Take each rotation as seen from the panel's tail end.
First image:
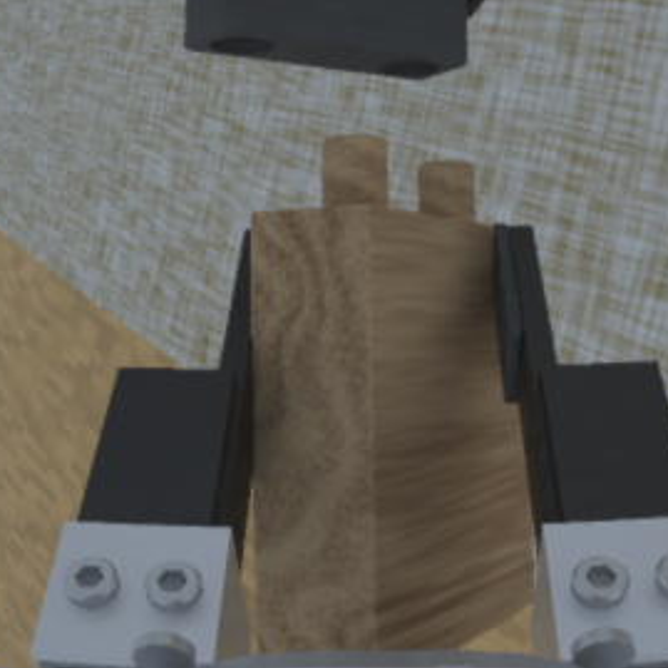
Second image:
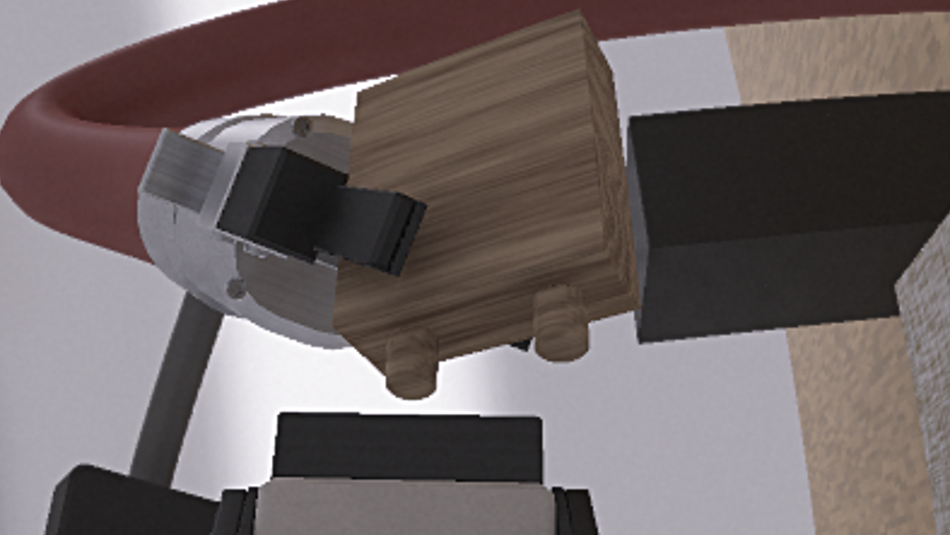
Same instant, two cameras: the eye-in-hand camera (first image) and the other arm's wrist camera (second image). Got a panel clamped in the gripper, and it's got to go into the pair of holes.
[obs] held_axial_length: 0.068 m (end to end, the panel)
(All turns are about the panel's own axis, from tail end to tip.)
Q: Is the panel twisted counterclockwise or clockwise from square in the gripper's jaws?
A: Counterclockwise
